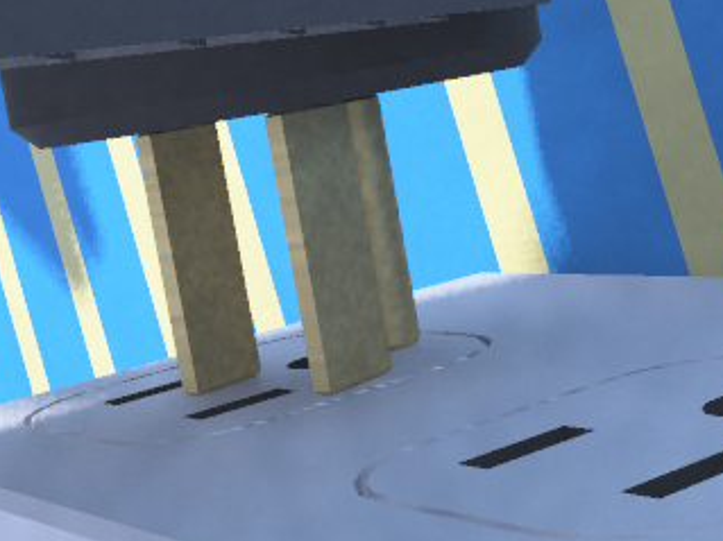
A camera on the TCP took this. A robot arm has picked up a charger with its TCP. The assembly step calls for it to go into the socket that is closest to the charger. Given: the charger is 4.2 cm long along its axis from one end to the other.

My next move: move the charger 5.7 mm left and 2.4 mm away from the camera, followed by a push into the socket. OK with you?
Not yet. Roll the charger 15° clockwise, as seen from its back end. Then make that move, and push it straight in.
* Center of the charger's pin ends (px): (336, 367)
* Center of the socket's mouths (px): (258, 378)
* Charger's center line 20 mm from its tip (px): (287, 90)
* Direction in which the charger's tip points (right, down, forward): [0.17, 0.98, 0.11]
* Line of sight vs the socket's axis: 80°
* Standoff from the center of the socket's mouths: 0.2 mm
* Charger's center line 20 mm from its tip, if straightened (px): (287, 90)
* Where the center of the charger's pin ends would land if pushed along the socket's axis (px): (337, 370)
